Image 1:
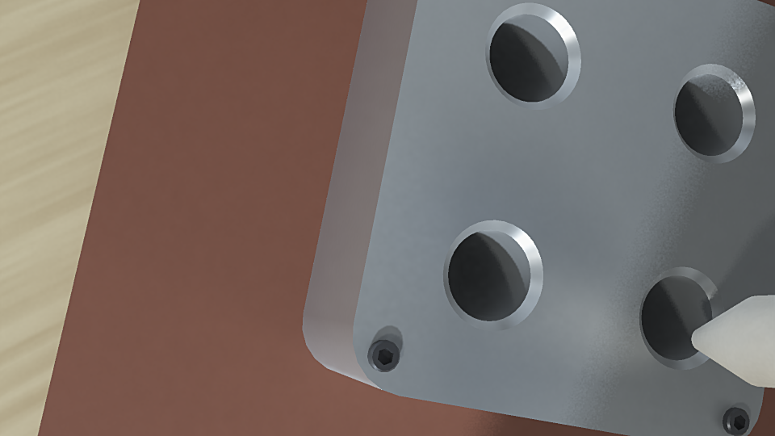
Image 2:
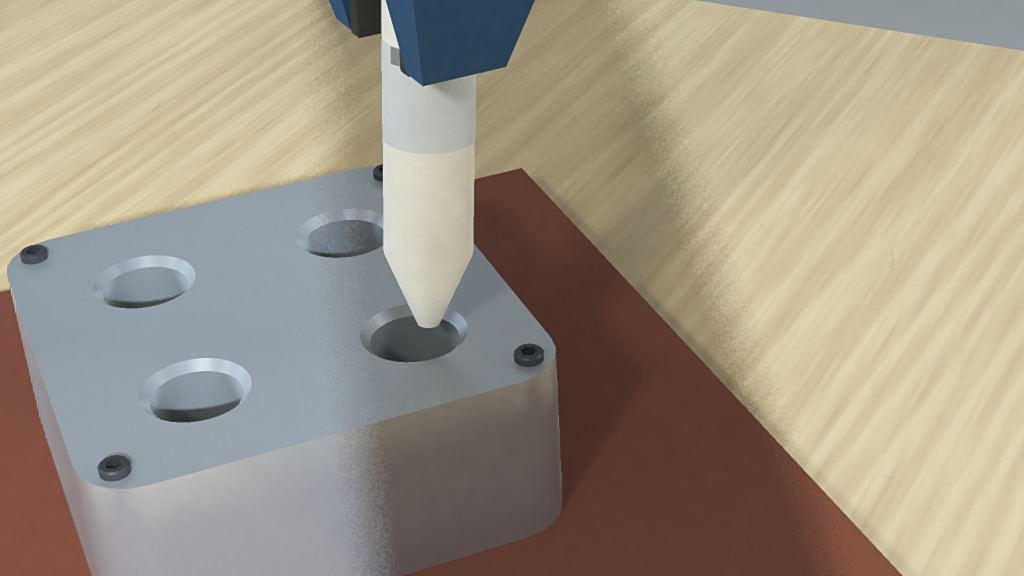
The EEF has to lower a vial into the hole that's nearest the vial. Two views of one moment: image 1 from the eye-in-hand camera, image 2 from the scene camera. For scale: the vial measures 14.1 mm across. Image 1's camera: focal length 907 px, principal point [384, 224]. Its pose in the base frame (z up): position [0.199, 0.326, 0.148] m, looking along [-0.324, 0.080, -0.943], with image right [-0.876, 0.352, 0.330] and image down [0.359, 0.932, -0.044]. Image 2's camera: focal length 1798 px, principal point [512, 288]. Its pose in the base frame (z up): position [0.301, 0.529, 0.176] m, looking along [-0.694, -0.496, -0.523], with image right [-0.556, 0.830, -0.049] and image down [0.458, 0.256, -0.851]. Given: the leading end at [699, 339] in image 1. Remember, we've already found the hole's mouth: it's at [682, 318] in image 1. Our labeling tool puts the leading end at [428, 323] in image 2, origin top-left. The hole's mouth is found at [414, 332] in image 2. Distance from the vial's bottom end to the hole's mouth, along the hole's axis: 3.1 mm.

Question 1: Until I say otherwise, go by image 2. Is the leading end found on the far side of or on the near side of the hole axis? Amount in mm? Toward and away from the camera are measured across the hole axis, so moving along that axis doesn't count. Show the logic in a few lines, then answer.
Image 2: leading end at [428, 323], hole at [414, 332]
Image 1: leading end at [699, 339], hole at [682, 318]
Let g be the gap along the axis, d the offset away from image 2's camera, and s the offset to the right in image 2
s ≈ 2.4 mm
In image 2 it looks 1.2 mm out along the axis: 0.84 g + 0.54 d = 1.2
In image 1 it looks 3.3 mm across the axis (down is positive): -0.91 d + 0.41 s = 3.3
Solving: g = 3.1 mm, d = -2.5 mm
Answer: Near side, 2.5 mm
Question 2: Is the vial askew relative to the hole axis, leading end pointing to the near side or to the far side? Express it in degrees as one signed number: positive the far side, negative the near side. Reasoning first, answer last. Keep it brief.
Leading end at [428, 323]
30 mm back along its center line: [428, 148]
If it were straight, that would be at [413, 157]
The difference has a component of 9.3 px to the far side
At about 2.98 px/mm, that's 9.3 / 2.98 = 3.1 mm
Its rear end leans asin(3.1 / 30) = 6° that way, so its leading end points to the near side
Answer: -6
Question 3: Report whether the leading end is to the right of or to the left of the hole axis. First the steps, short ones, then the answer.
Leading end at [428, 323], hole at [414, 332]
Gap along the axis ≈ 3.1 mm
Pushed straight in, it lands at [429, 339]
Its miss has a component of 15.0 px right
Scale that way ≈ 6.17 px/mm
Offset = 15.0 / 6.17 = 2.4 mm
Answer: Right
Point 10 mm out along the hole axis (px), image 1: [722, 321]
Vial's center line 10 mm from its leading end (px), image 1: [746, 340]
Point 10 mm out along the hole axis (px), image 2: [409, 279]
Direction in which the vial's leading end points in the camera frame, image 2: [-0.02, 0.90, 0.43]
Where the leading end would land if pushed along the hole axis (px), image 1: [687, 338]
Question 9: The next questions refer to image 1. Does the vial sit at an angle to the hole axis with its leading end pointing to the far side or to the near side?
Near side
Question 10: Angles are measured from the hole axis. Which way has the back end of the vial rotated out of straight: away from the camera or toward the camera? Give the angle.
Away from the camera, 7°
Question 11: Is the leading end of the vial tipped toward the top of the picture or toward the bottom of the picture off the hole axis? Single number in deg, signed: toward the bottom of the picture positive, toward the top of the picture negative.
+4
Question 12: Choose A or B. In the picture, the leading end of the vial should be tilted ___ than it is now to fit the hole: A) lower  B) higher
B
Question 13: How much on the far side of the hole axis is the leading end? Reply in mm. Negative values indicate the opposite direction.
+1.2
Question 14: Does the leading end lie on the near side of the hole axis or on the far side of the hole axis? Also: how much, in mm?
Far side, 1.2 mm
